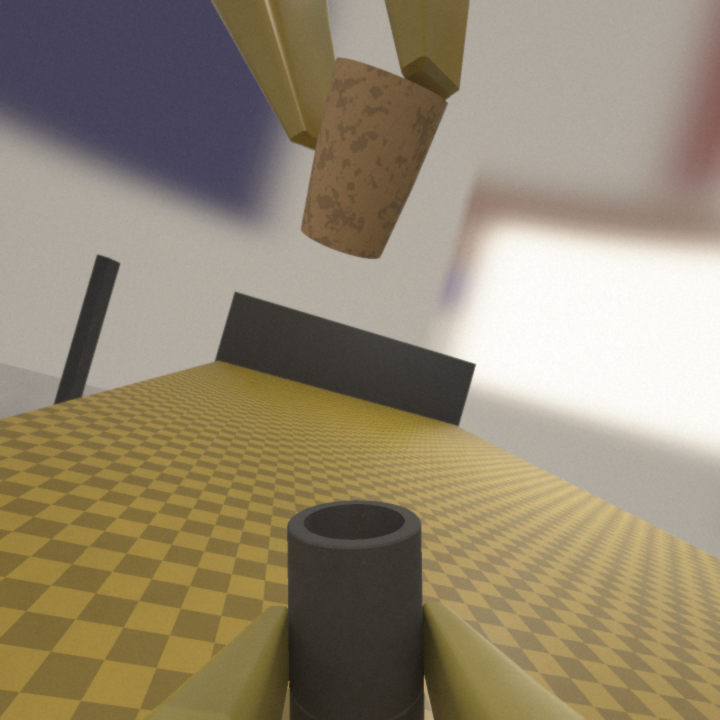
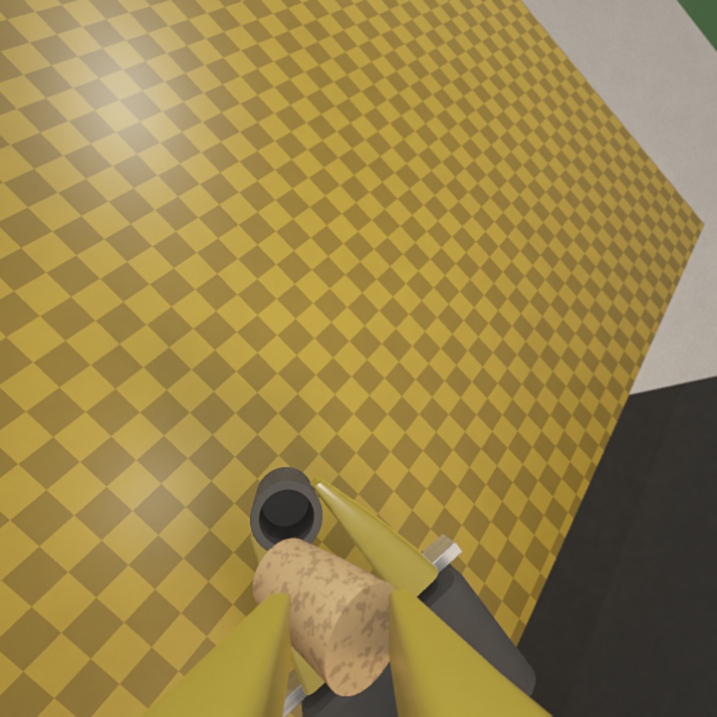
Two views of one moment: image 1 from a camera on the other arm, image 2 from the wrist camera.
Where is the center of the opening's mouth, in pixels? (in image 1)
[354, 519]
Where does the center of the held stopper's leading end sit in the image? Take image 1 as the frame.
[341, 241]
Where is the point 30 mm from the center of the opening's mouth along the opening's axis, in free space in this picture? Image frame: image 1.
[352, 390]
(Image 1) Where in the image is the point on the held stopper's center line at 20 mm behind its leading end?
[369, 153]
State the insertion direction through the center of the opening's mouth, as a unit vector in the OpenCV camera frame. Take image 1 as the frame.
[0.02, 1.00, -0.01]
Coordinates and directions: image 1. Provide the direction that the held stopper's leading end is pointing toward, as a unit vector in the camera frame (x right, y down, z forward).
[-0.33, 0.84, 0.43]
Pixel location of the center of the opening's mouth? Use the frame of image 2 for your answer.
[286, 517]
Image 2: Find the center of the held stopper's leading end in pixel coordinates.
[284, 573]
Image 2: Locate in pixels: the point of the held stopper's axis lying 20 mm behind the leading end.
[328, 608]
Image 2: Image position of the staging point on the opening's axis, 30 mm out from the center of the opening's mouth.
[288, 536]
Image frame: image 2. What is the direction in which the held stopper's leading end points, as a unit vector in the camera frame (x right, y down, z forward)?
[-0.67, -0.06, 0.74]
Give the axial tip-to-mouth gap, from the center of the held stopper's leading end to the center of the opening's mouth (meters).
0.0651
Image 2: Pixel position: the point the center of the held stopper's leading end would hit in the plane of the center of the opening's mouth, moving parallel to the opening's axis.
[282, 519]
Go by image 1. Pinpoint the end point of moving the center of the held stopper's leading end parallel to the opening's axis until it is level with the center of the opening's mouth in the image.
[345, 519]
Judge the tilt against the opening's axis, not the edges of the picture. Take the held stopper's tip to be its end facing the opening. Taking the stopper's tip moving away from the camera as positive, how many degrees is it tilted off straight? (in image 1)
28°
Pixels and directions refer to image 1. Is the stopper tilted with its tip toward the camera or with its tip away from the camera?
It's tilted 28° with its tip away from the camera.
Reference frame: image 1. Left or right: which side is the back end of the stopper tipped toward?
Right
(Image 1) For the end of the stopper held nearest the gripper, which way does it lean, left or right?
right
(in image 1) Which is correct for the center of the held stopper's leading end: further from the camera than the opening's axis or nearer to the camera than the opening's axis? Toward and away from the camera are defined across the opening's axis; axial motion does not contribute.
Further
